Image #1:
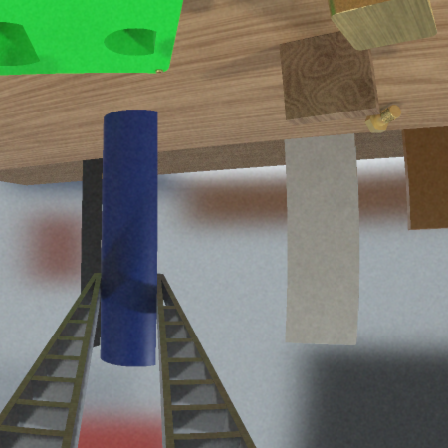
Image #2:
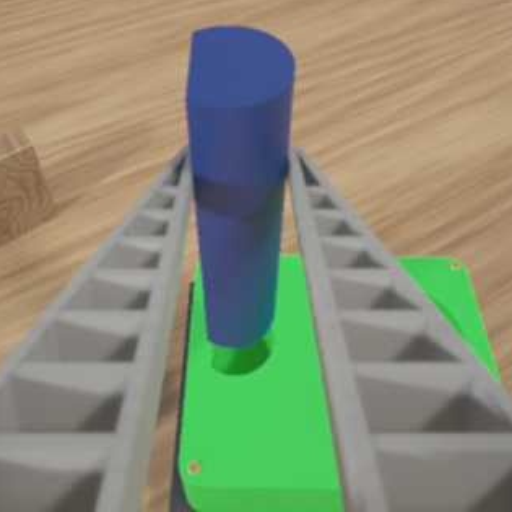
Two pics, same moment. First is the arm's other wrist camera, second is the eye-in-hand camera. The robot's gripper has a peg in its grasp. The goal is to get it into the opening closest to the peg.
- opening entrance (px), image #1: [136, 42]
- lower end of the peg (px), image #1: [137, 119]
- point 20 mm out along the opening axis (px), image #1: [136, 79]
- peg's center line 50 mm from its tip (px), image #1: [136, 230]
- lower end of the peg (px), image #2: [232, 307]
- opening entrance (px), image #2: [235, 337]
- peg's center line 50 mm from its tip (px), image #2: [230, 219]
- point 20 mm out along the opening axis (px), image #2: [235, 313]
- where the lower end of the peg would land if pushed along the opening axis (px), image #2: [234, 361]
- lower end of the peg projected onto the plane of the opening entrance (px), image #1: [137, 33]
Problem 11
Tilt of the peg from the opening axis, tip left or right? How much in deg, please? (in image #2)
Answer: 0°
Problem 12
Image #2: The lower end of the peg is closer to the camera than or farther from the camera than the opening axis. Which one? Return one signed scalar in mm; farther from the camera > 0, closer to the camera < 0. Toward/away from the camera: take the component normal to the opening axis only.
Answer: -10
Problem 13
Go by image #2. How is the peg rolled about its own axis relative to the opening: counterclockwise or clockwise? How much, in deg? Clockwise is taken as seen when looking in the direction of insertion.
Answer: counterclockwise, 1°
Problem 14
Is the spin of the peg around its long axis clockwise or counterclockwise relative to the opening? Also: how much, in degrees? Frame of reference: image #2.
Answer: counterclockwise, 1°
